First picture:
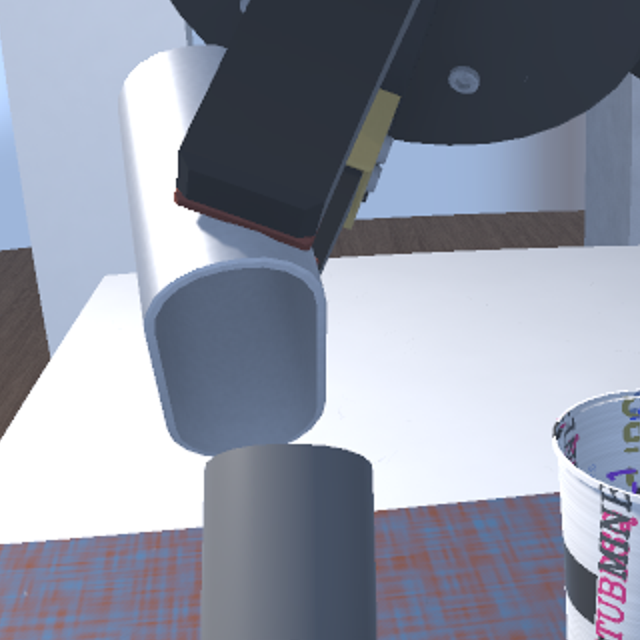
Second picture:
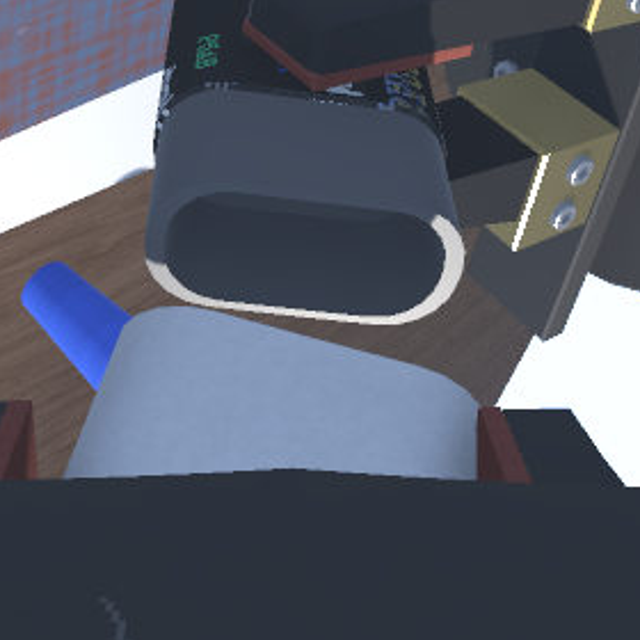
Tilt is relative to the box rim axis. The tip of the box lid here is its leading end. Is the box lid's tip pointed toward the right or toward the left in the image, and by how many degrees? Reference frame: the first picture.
Toward the right, 10°

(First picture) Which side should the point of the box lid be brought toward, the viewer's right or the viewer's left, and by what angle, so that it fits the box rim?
The viewer's left, 10°

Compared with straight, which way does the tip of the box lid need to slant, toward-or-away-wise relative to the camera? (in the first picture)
Away from the camera

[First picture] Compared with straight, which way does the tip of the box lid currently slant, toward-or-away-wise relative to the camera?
Toward the camera

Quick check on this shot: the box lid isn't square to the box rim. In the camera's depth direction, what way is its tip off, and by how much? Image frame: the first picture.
Toward the camera, 12°

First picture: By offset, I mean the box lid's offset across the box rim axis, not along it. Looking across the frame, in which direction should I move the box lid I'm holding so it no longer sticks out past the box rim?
To the right.

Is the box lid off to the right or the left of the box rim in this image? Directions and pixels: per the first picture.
The left

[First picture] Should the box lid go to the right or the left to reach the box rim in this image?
The right
